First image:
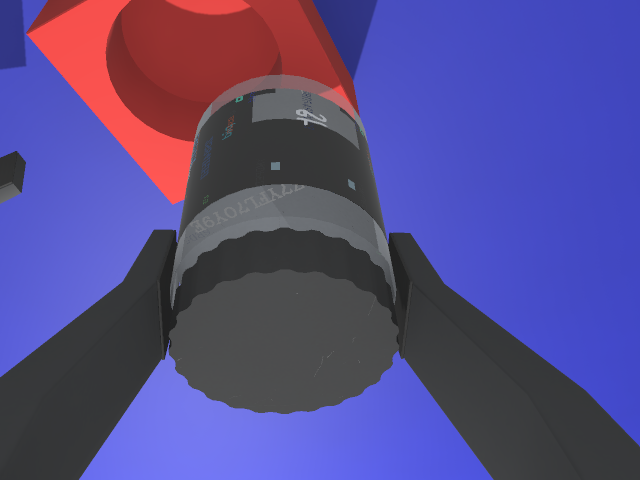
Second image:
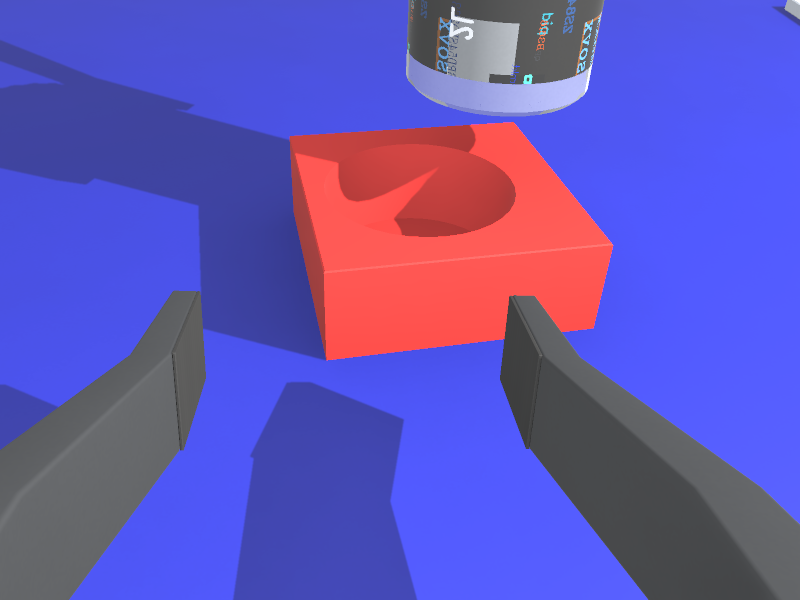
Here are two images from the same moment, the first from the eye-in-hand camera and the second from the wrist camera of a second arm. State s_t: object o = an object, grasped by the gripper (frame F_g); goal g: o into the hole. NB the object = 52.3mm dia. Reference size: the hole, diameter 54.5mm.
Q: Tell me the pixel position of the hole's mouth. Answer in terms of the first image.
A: (195, 69)

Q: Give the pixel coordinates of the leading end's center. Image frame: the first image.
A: (281, 149)

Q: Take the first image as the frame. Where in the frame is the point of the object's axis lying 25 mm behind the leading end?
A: (282, 200)

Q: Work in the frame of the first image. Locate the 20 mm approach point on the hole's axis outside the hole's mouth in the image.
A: (189, 102)

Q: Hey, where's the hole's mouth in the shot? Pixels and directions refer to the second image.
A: (420, 185)

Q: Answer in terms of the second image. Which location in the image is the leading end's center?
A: (495, 82)

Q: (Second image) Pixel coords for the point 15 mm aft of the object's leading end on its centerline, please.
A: (501, 30)

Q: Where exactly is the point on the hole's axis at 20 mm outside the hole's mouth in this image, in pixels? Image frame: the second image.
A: (423, 119)

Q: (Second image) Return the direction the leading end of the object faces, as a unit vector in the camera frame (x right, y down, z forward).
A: [-0.03, 0.80, 0.60]

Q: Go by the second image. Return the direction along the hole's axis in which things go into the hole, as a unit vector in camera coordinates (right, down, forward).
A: [-0.03, 0.80, 0.60]

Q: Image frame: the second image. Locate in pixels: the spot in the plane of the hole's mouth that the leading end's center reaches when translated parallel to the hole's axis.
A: (487, 154)

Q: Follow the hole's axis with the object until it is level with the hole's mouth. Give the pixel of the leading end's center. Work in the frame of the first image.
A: (280, 110)

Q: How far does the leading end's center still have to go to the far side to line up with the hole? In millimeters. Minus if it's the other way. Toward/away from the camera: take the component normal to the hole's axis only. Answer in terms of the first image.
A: -11.4

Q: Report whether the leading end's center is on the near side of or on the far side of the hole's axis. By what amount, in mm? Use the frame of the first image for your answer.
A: 11.4 mm to the far side

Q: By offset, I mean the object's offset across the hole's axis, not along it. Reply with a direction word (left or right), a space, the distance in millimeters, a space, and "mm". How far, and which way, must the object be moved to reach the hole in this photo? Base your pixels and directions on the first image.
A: left 28.2 mm

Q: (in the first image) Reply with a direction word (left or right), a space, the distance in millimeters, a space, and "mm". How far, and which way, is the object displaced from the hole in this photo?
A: right 28.2 mm

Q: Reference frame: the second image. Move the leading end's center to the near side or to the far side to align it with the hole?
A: Near side
